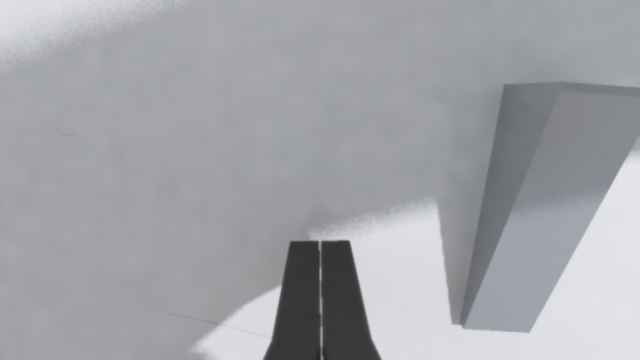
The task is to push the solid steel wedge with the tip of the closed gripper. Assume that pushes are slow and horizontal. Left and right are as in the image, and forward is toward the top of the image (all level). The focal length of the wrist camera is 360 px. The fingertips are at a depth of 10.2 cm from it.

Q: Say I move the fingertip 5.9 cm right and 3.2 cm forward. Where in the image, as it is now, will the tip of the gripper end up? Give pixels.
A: [544, 145]

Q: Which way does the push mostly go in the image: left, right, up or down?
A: right

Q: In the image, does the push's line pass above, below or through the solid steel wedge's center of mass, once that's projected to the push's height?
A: Above it

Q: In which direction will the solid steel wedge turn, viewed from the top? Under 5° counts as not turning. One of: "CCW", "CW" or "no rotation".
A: CW

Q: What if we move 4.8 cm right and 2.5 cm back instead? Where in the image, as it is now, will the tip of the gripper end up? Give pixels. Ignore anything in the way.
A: [481, 335]
